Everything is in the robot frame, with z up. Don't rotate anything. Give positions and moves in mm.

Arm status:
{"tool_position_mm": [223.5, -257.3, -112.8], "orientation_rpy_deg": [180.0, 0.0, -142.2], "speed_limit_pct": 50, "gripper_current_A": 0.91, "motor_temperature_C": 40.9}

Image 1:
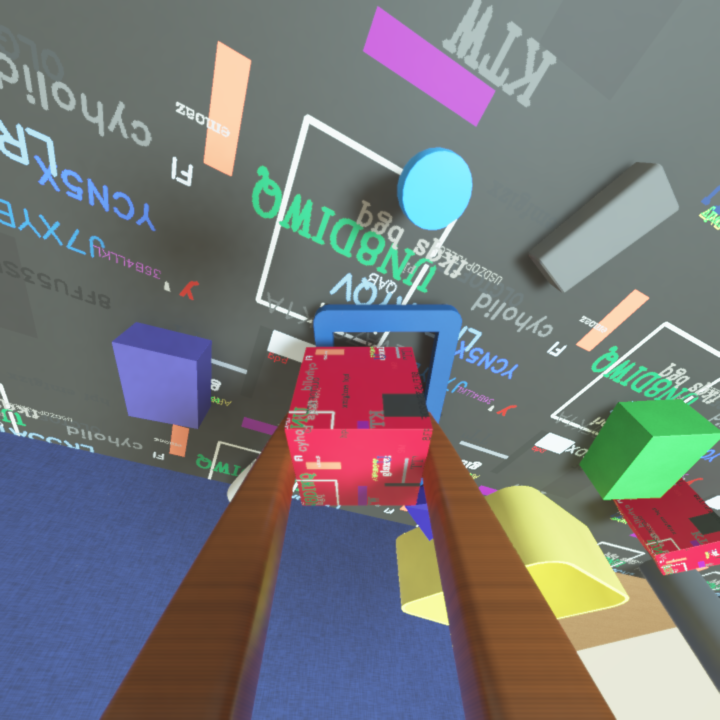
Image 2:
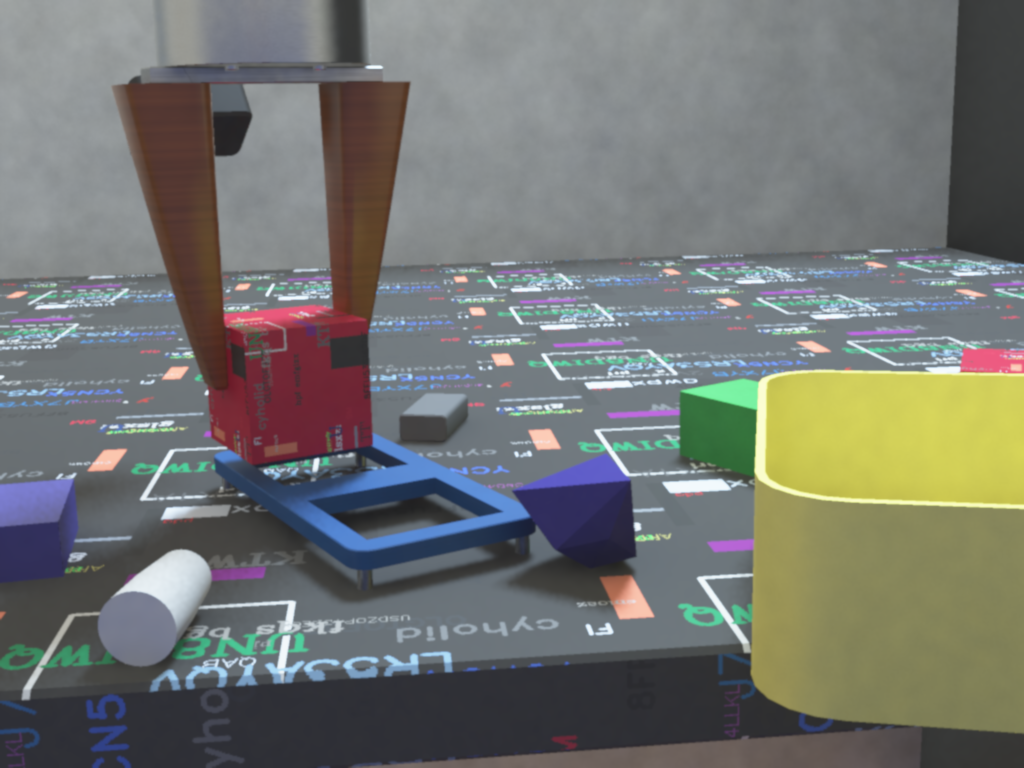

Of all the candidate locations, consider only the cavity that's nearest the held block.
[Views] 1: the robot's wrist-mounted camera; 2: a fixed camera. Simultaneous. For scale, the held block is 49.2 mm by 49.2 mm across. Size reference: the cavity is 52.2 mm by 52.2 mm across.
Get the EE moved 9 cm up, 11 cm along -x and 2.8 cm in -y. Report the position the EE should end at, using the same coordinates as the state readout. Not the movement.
[113.5, -285.3, -22.8]
